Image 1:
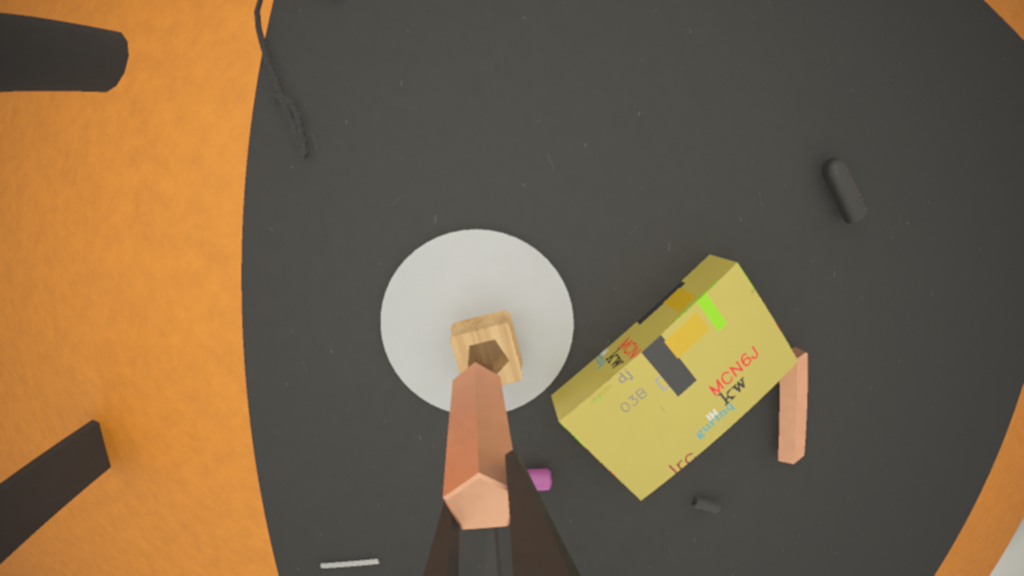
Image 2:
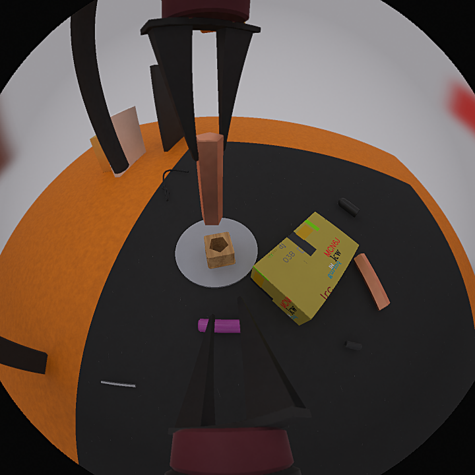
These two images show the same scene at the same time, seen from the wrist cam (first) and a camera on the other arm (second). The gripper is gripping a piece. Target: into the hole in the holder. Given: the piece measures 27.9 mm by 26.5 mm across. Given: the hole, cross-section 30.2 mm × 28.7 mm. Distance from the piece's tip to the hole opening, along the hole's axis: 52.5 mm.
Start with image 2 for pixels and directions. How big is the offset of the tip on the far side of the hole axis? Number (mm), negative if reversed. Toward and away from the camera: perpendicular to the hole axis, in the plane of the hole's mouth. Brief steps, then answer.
Image 2: tip at (212, 219), hole at (218, 244)
Image 1: tip at (477, 384), hole at (486, 359)
Let g be the gap along the axis, d the offset away from image 2's camera, and s the offset to the right in image 2
s ≈ -4.4 mm
In image 2 it looks 34.1 mm out along the axis: 0.59 g + 0.81 d + 0.01 s = 34.1
In image 1 it looks 15.1 mm out along the axis: 0.34 g - 0.92 d - 0.21 s = 15.1
Solving: g = 52.4 mm, d = 4.0 mm
Answer: 4.0

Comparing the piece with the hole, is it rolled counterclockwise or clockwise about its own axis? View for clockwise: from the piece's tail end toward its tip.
counterclockwise

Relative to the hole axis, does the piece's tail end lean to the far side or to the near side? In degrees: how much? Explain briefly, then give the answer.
If it were straight, the piece would be seen about 44° from end-on
It's seen about 44° from end-on
Its tail end leans 44 - 44 = 0°
Answer: 0°
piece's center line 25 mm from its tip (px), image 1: (477, 402)
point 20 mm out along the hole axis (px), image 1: (486, 369)
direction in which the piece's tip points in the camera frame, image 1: [-0.09, -0.20, 0.98]
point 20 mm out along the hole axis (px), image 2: (217, 236)
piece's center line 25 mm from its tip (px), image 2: (211, 205)
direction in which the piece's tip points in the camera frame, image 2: [-0.06, 0.61, 0.79]
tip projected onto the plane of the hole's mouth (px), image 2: (215, 242)
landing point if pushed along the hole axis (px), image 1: (479, 355)

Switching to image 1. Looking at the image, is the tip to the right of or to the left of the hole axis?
left

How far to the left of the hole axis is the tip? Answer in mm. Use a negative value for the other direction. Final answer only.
5.3
